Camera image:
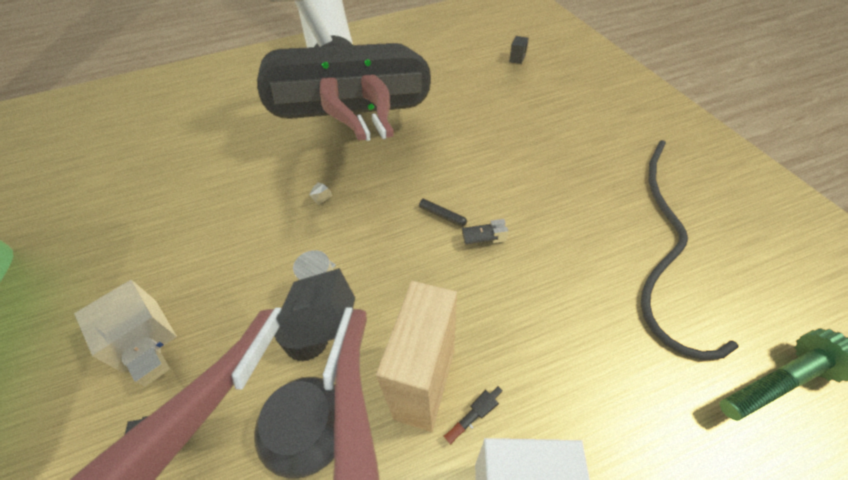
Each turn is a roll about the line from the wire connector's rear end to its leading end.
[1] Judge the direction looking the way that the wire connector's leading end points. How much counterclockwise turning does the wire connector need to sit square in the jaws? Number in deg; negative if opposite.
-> -19

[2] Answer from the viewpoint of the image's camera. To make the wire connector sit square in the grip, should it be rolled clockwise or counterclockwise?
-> clockwise
